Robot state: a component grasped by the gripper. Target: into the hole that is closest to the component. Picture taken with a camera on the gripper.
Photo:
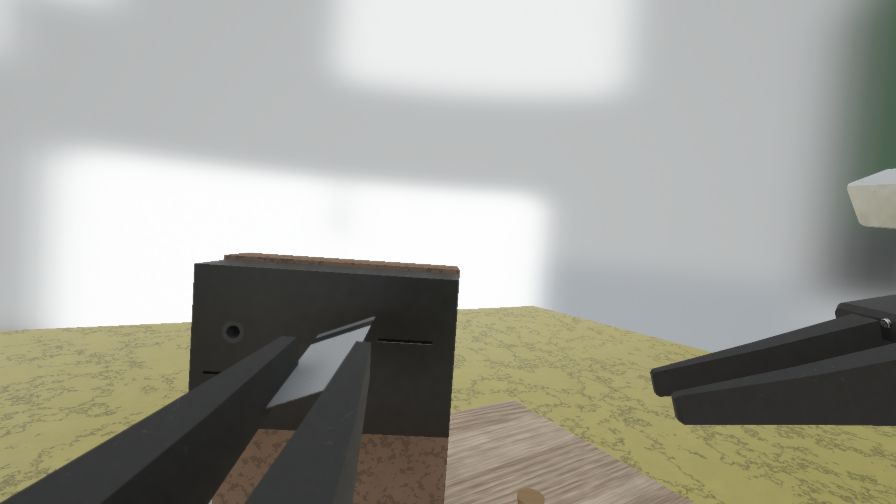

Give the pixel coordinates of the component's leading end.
[346, 325]
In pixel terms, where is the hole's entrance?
[405, 341]
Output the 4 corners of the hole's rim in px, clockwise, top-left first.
[377, 338], [432, 342], [432, 344], [377, 341]
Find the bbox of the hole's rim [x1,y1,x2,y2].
[377, 338, 432, 344]
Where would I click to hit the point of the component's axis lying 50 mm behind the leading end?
[306, 387]
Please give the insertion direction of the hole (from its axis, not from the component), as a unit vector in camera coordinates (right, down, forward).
[-0.04, -0.04, 1.00]
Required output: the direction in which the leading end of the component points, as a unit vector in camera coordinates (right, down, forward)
[0.01, -0.22, 0.98]
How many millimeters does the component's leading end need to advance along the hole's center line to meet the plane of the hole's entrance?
28.2 mm
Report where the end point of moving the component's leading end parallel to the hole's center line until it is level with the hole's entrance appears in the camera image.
[358, 313]
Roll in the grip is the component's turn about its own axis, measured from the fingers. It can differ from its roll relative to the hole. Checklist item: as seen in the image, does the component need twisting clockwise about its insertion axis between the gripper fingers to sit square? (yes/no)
Yes
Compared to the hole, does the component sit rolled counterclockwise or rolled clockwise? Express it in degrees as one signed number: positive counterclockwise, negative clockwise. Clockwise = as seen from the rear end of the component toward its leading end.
+23.1
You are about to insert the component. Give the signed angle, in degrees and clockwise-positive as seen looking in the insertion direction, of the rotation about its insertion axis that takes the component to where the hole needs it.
+23.1°
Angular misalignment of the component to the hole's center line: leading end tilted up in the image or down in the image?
Up
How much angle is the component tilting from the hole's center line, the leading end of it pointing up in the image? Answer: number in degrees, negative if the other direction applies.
+10.3
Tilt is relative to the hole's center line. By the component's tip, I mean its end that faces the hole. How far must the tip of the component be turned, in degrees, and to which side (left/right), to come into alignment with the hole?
2.9 degrees, left
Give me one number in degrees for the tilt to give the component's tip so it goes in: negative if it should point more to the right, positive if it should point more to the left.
+2.9°
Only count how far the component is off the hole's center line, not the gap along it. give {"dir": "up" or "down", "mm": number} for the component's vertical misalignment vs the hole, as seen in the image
{"dir": "up", "mm": 14.9}
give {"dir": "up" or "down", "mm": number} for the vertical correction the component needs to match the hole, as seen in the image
{"dir": "down", "mm": 14.9}
